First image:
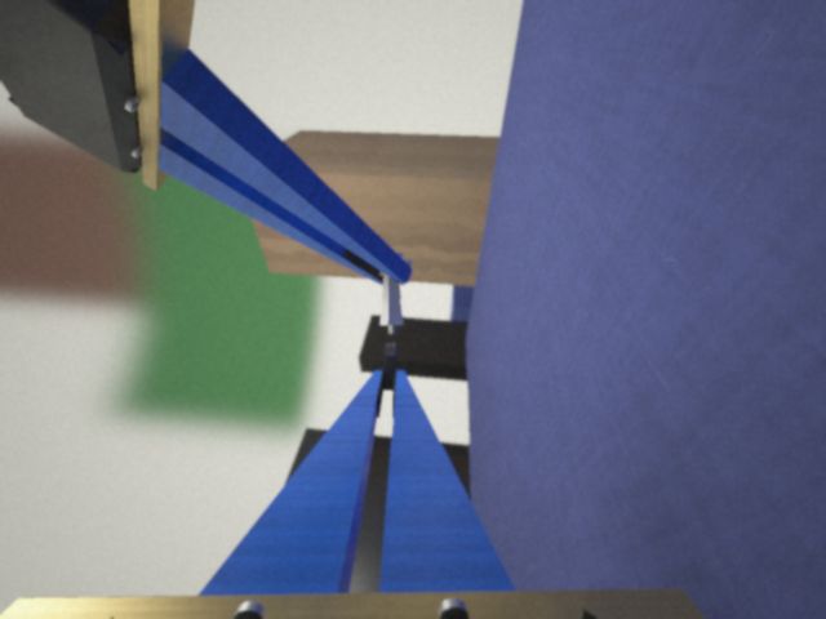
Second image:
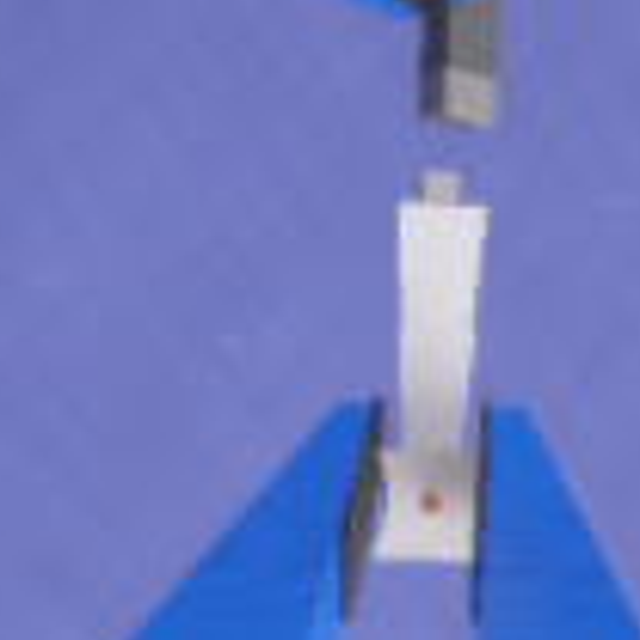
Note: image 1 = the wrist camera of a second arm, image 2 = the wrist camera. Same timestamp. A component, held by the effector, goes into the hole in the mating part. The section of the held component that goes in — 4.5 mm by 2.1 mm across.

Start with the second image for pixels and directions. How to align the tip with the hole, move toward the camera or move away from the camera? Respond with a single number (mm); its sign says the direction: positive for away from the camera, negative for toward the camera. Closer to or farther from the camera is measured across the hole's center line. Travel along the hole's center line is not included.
+0.7

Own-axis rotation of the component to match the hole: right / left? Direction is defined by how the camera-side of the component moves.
right

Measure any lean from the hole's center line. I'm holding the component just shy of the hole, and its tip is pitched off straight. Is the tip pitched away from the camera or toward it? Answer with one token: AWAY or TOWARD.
AWAY

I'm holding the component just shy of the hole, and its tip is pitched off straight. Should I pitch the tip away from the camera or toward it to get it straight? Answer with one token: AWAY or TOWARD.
TOWARD

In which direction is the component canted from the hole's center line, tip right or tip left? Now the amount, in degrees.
left, 1°
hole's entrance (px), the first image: (391, 344)
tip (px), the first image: (391, 333)
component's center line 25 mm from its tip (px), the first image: (391, 285)
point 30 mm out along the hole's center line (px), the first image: (392, 288)
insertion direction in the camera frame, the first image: [-0.02, 1.00, -0.02]
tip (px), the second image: (439, 174)
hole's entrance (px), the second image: (455, 123)
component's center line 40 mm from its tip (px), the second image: (425, 538)
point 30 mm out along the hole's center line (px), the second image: (442, 387)
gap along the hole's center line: 6.1 mm
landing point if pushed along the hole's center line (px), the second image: (442, 121)
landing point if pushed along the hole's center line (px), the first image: (391, 344)
